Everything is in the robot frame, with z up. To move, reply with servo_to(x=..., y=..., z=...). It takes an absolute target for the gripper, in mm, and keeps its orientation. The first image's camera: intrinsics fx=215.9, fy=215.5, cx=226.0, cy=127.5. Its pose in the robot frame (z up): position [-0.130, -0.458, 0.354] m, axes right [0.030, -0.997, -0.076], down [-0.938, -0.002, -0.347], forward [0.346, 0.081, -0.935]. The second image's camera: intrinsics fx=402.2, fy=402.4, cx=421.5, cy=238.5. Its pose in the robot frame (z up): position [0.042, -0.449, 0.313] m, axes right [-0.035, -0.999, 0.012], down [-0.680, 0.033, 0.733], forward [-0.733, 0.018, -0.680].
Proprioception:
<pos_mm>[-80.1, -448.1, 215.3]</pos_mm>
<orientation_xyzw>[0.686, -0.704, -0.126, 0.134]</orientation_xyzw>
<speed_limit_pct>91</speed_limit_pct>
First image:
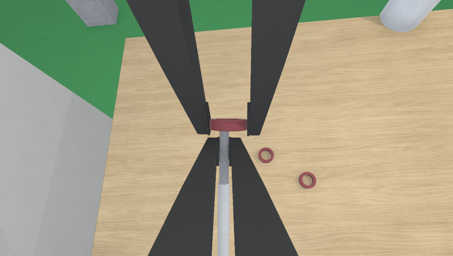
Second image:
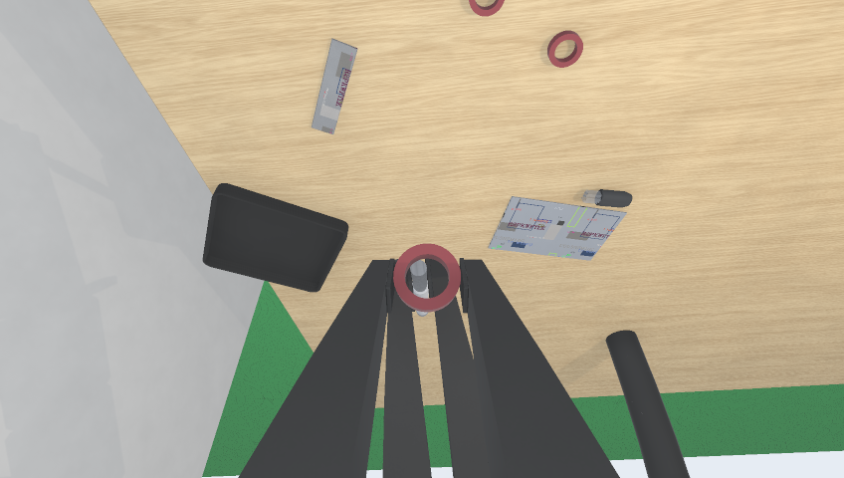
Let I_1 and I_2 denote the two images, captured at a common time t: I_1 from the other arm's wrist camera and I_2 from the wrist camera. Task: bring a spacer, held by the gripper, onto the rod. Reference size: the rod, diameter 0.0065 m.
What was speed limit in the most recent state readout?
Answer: 91%
